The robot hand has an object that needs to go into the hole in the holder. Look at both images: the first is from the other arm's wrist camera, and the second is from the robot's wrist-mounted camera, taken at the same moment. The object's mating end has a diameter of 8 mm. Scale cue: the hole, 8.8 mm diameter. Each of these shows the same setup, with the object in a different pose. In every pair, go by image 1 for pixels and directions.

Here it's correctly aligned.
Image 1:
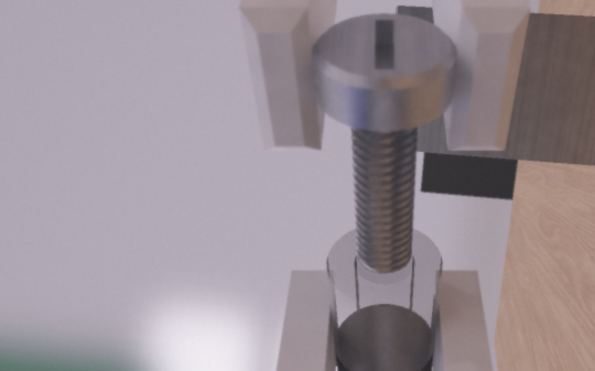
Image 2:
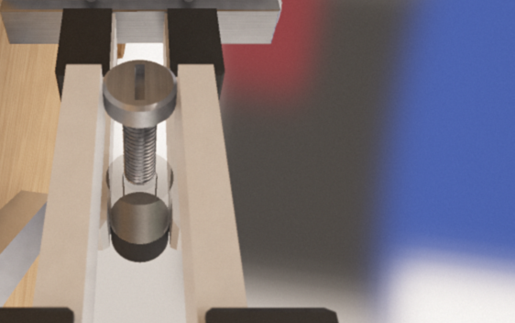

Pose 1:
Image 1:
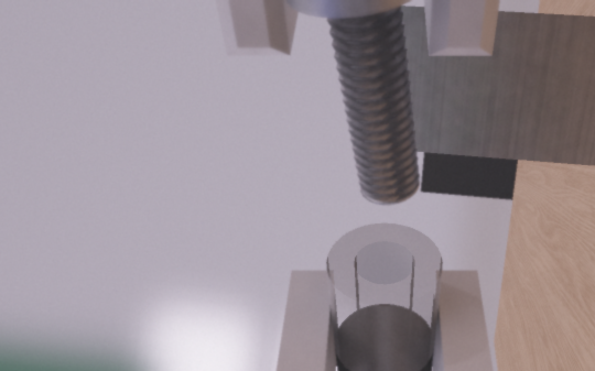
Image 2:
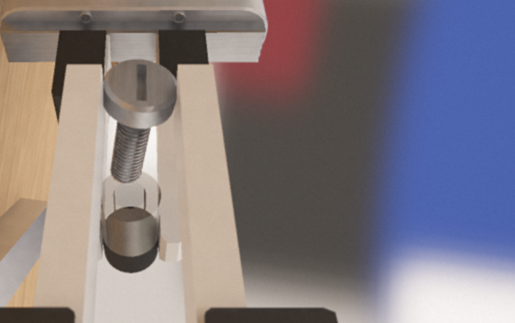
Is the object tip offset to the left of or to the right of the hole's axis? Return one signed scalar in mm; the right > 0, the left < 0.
1
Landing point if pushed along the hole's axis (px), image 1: [389, 254]
